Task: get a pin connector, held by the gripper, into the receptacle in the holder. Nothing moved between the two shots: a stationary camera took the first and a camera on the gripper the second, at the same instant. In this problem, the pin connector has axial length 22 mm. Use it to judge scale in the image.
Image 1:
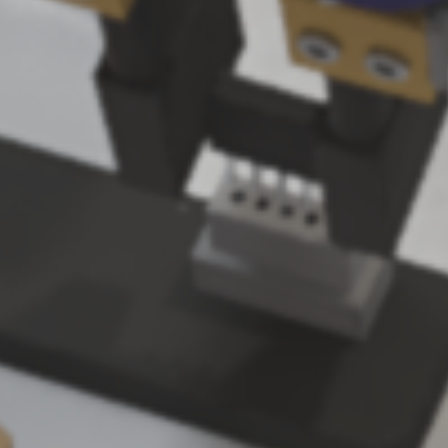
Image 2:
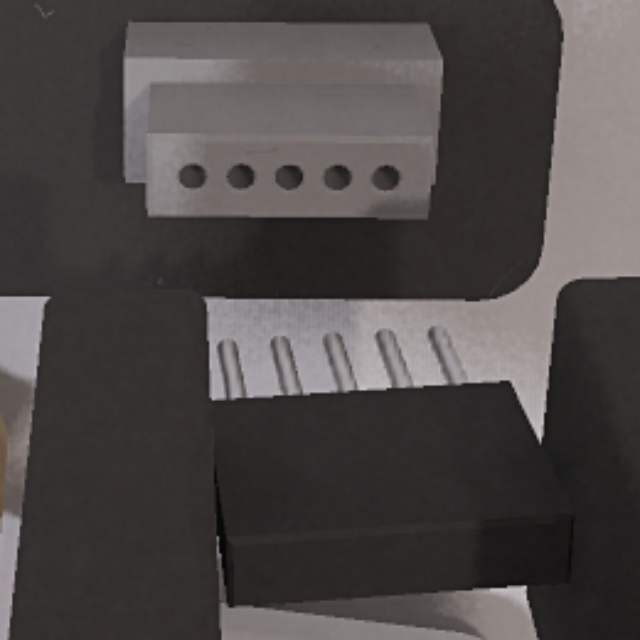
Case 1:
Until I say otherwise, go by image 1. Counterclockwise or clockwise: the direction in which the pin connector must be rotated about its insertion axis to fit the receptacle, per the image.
clockwise
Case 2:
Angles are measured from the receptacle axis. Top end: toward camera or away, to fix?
away
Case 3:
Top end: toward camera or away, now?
toward
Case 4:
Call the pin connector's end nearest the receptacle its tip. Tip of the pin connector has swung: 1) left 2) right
1
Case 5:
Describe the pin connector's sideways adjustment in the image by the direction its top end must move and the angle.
Left, 4°
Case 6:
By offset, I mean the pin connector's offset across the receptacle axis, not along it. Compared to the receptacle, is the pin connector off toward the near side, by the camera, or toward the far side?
Toward the near side, 6.1 mm.
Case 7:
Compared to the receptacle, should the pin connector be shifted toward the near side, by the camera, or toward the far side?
Toward the far side, 6.1 mm.
